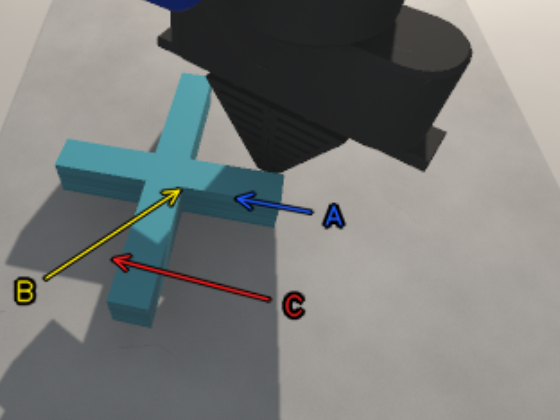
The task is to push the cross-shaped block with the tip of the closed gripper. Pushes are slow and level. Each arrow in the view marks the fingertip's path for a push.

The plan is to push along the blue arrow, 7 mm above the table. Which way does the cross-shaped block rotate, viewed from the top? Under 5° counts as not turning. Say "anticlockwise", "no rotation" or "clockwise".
no rotation
